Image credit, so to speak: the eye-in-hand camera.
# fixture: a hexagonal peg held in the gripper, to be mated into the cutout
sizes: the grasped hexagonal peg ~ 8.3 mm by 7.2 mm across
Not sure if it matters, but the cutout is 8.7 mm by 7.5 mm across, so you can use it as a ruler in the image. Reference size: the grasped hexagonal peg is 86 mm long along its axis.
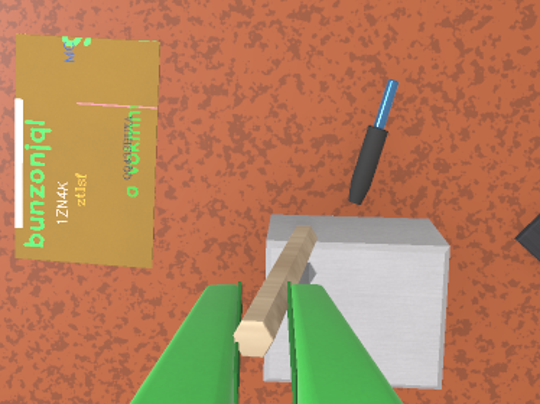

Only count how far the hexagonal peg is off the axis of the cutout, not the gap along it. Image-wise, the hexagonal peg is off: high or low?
High
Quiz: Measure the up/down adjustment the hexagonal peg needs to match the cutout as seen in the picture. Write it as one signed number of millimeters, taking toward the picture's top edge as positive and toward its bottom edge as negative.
-14.9 mm
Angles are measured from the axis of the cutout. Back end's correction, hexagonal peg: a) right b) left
a
